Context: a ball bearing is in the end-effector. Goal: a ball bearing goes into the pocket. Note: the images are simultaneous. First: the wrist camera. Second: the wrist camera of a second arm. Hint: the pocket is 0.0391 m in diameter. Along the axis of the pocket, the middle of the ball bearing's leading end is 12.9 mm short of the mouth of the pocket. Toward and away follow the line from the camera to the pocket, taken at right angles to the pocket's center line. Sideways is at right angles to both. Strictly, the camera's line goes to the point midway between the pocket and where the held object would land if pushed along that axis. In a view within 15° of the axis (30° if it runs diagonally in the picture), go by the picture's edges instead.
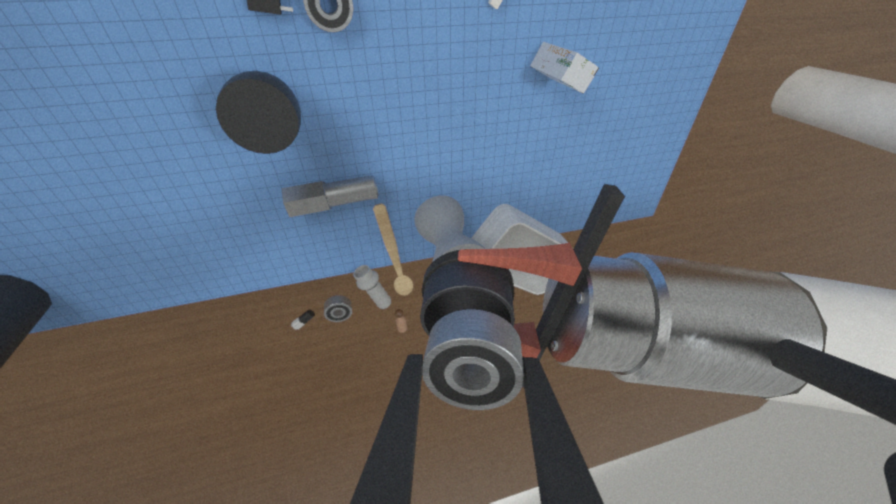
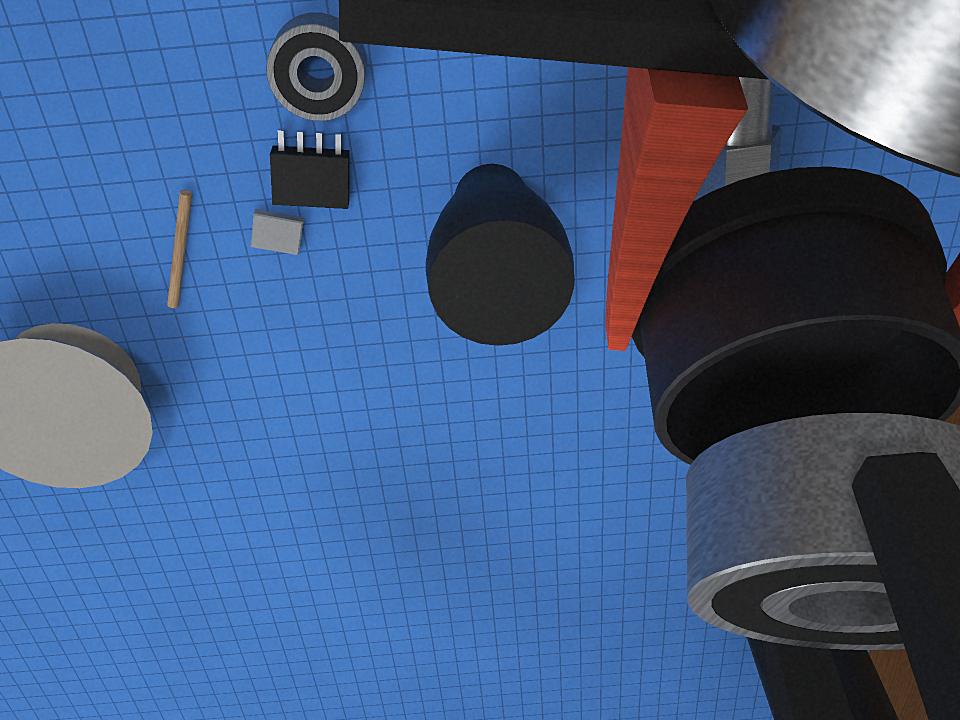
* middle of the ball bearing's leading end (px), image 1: (474, 346)
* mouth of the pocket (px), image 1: (467, 321)
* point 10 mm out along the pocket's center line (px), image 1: (466, 339)
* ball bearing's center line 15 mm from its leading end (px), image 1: (471, 374)
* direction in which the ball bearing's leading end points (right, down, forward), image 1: [0.13, -0.49, 0.86]
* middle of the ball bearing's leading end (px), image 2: (840, 482)
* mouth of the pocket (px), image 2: (808, 409)
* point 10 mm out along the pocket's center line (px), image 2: (824, 474)
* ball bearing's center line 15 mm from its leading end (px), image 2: (852, 598)
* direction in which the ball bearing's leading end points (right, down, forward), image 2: [0.10, -0.86, 0.50]
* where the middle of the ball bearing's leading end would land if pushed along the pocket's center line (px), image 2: (817, 396)
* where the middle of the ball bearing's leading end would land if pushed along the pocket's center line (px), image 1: (474, 322)
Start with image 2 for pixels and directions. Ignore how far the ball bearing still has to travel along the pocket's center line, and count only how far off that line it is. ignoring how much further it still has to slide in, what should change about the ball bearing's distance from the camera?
make it farther
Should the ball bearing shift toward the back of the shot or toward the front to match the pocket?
Toward the back
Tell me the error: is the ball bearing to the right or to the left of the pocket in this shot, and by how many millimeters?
To the right, 2 millimeters
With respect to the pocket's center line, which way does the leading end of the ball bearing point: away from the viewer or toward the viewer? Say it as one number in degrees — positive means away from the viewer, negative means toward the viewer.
-1
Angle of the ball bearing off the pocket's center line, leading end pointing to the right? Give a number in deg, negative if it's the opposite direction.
8
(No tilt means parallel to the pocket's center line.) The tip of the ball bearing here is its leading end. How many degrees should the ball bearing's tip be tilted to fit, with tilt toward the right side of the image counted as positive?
-8°
